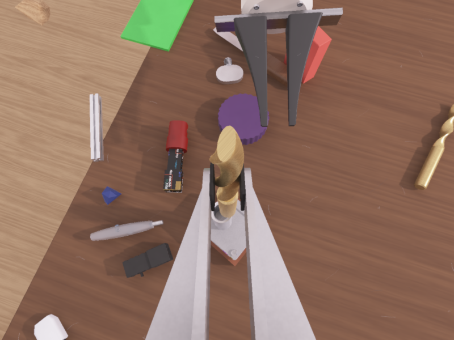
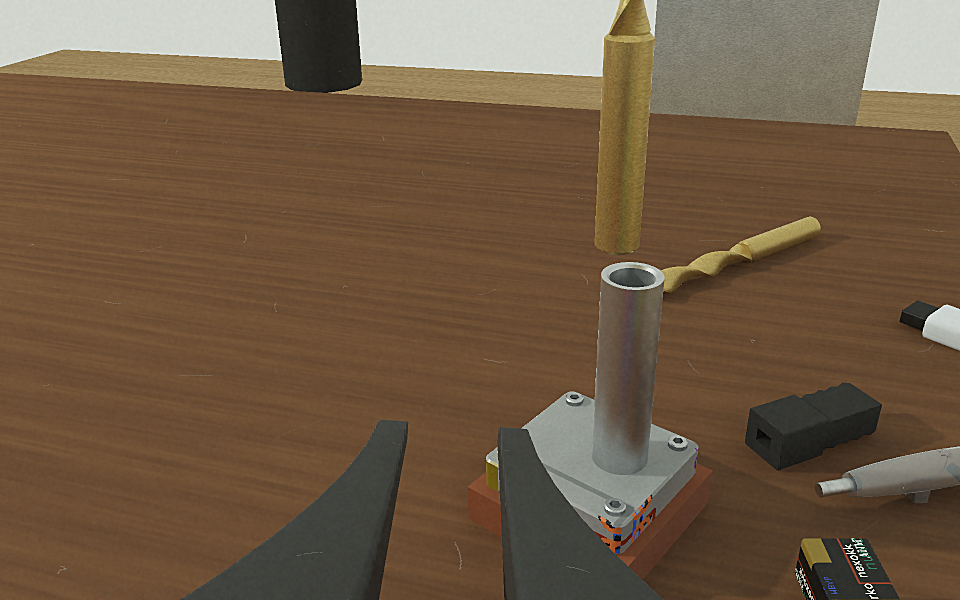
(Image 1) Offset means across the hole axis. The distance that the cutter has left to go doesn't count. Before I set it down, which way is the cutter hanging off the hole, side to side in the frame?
Right
